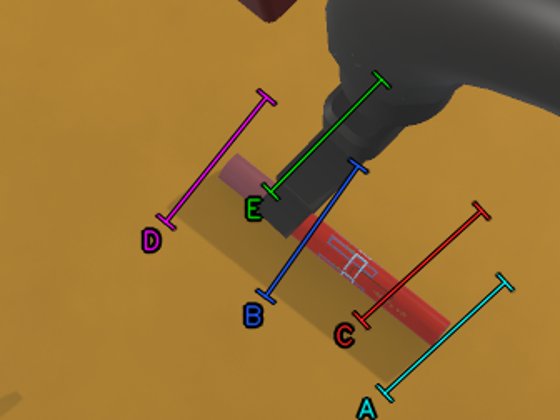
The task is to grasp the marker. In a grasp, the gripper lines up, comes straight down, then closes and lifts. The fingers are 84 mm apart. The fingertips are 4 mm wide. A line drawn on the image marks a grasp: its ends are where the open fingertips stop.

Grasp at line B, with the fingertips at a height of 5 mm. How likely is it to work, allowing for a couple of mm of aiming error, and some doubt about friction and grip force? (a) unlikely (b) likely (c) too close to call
b
